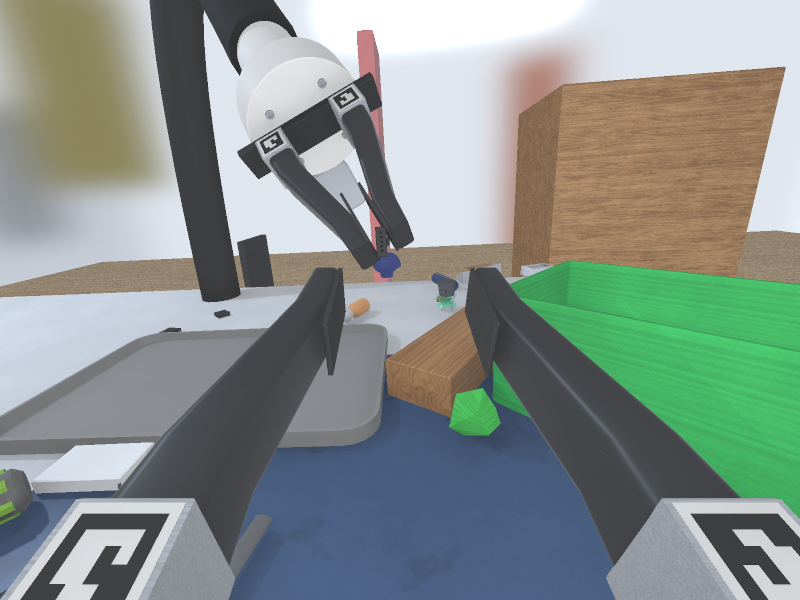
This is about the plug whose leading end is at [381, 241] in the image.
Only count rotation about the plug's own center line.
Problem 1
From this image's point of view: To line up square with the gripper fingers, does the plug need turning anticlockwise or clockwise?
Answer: Anticlockwise
